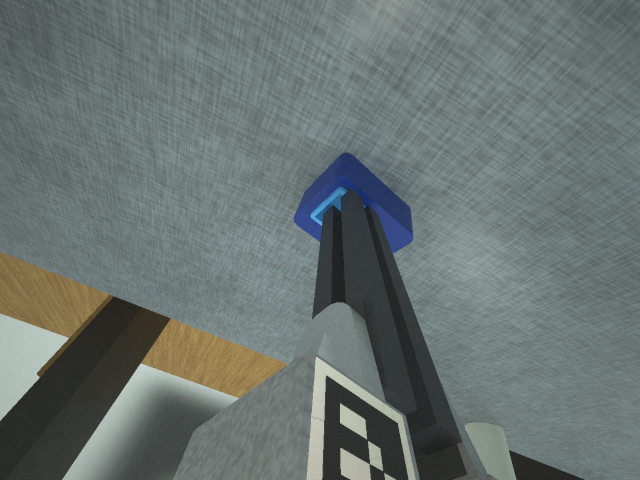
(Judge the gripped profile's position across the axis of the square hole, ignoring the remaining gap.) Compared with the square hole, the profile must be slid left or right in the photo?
Left
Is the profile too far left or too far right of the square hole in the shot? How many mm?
Right, 4.1 mm
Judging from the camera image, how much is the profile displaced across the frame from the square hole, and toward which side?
4.1 mm toward the right
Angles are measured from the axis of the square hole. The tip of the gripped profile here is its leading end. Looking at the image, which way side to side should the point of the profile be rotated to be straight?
Right
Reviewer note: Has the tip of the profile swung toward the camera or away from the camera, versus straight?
The tip has swung 16° away from the camera.
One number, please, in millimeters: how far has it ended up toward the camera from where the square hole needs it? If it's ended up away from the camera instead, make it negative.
+6.7 mm
